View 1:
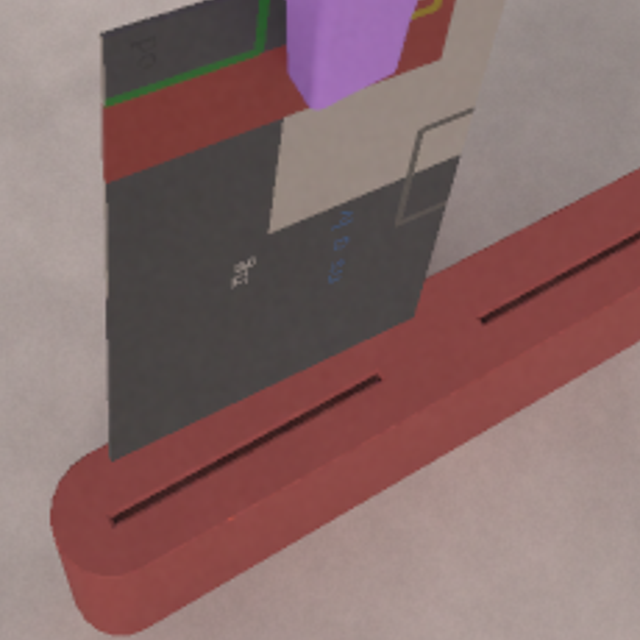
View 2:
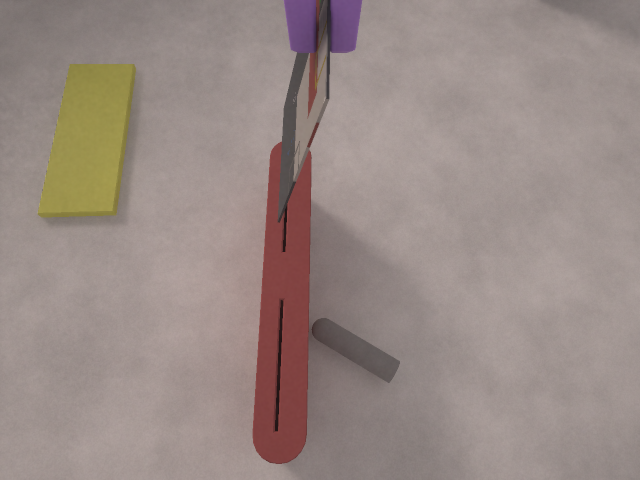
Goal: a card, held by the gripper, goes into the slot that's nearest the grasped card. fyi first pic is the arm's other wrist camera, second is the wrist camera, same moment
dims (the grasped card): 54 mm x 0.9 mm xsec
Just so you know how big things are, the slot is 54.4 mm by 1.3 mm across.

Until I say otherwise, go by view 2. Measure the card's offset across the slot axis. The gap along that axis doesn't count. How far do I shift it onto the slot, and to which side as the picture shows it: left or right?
1.5 mm to the right
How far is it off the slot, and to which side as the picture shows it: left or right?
1.5 mm to the left
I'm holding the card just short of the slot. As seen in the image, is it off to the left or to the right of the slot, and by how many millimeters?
To the left, 1.5 mm
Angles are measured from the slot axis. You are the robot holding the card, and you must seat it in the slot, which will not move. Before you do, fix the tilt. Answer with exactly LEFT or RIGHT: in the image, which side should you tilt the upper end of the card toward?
LEFT
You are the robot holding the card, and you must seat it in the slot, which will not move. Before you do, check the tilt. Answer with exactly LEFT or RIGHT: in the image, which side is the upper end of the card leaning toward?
RIGHT
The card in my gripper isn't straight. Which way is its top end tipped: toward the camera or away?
Toward the camera.
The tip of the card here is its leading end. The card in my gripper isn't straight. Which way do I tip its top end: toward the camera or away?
Away from the camera.
